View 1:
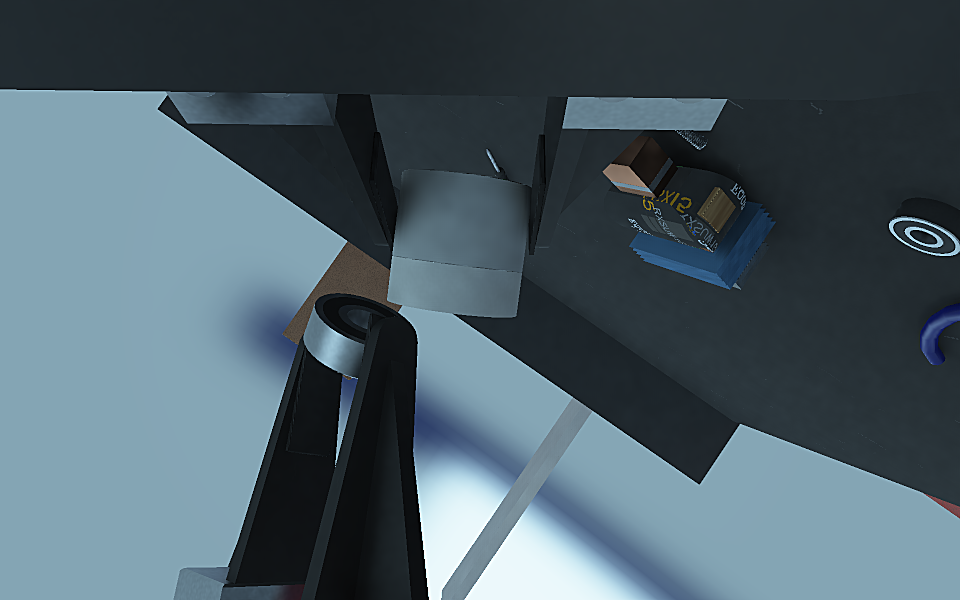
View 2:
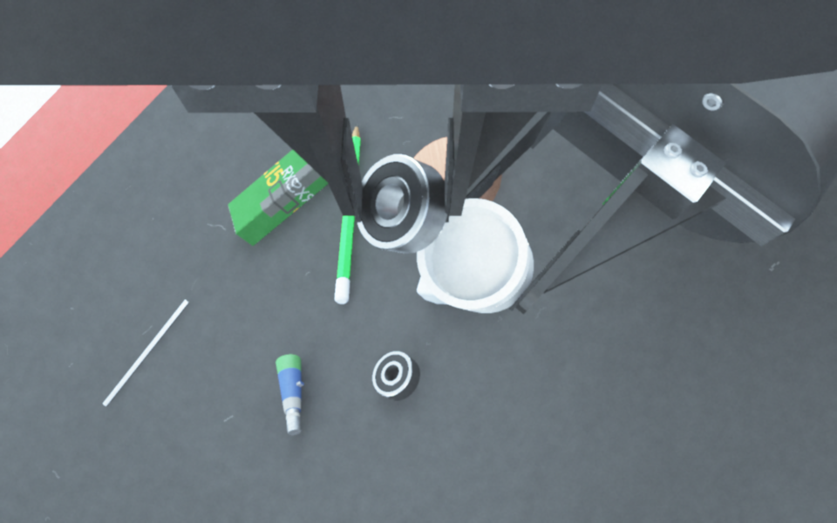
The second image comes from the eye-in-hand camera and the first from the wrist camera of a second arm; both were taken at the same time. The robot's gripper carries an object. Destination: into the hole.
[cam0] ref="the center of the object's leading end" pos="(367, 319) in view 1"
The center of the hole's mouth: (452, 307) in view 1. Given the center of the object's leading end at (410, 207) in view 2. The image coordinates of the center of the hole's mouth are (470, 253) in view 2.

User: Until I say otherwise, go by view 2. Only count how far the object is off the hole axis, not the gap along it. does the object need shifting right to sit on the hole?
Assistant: yes

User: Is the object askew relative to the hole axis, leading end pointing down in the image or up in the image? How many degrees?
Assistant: 1° up

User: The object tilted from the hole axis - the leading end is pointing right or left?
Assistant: Right

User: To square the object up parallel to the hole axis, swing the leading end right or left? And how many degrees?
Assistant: 22° left

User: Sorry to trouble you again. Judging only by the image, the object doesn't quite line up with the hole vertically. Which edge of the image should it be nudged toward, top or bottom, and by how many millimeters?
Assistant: Bottom, 10 mm
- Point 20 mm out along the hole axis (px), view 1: (439, 409)
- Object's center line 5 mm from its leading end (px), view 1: (358, 341)
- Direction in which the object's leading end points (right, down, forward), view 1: [0.39, -0.86, -0.33]
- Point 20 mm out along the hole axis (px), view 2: (452, 237)
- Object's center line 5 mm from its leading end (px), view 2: (396, 203)
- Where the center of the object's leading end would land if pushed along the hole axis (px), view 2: (416, 212)
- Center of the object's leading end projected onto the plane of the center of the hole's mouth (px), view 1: (369, 296)

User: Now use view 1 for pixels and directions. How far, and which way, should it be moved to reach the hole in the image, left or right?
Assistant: 16 mm right

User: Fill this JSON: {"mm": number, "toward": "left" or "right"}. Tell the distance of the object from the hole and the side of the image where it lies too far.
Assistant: {"mm": 16, "toward": "left"}
